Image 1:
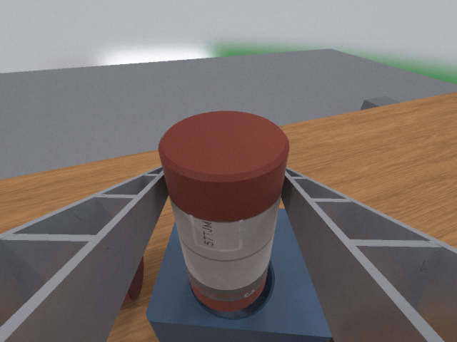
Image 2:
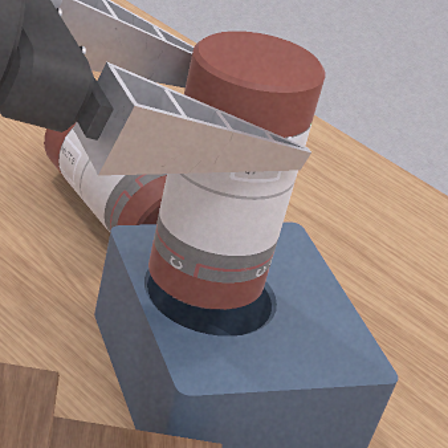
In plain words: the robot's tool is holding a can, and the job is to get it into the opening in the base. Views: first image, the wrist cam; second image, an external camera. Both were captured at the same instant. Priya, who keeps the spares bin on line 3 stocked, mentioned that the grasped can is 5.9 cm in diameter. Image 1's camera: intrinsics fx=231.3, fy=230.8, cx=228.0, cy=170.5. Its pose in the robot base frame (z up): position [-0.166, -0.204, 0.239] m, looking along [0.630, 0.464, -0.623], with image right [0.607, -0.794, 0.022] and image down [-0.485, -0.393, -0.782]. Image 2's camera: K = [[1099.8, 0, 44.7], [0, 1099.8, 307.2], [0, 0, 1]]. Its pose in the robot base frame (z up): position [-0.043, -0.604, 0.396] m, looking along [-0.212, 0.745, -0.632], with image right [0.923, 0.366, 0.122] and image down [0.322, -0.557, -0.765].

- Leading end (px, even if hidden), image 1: x=227, y=271
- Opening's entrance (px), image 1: x=232, y=272
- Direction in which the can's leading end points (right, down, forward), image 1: [0.01, 0.78, 0.62]
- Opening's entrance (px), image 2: x=210, y=291
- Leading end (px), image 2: x=205, y=276
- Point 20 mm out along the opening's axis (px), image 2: x=219, y=260
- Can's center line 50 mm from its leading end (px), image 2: x=226, y=192
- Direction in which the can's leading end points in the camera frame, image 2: [-0.11, 0.79, 0.61]
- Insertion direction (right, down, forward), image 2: [-0.12, 0.77, 0.63]
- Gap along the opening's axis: 7 mm
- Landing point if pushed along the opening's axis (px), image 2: x=202, y=287
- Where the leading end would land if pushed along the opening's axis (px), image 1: x=227, y=275

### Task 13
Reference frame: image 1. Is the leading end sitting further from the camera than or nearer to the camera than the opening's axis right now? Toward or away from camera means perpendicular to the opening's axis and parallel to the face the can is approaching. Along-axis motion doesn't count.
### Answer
Nearer

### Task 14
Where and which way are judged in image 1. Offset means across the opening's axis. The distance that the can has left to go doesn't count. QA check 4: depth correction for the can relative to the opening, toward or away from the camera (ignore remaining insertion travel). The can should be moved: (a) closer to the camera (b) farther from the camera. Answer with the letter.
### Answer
b

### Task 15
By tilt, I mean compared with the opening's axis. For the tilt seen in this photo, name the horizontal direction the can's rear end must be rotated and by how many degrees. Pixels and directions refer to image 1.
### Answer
Right, 2.0°

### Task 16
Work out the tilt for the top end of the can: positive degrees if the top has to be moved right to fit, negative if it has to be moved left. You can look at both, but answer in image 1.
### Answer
+2.0°
